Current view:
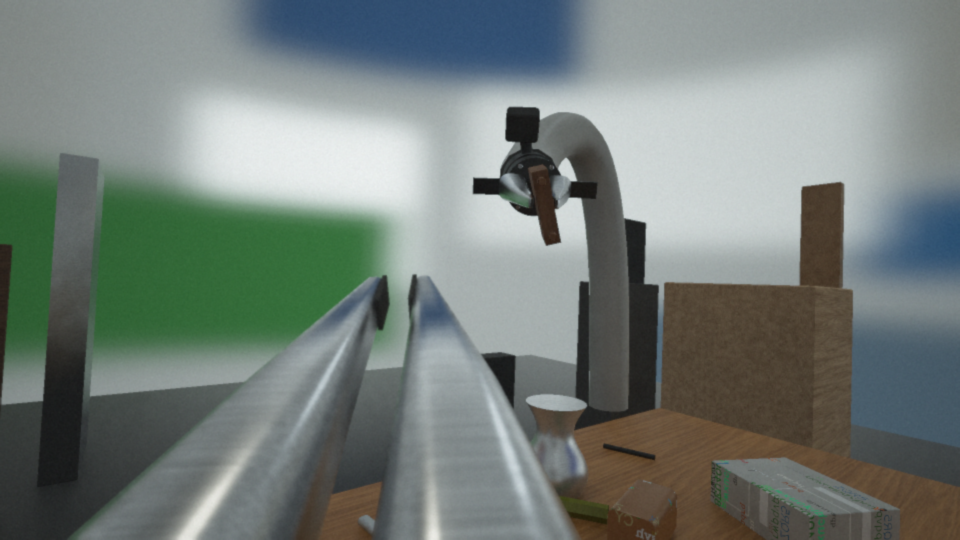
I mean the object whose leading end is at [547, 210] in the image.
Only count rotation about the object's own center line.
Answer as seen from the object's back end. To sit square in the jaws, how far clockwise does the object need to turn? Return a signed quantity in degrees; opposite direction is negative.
-15

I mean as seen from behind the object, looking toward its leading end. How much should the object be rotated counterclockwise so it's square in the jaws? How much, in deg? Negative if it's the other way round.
15

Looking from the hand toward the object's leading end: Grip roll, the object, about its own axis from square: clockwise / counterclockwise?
clockwise
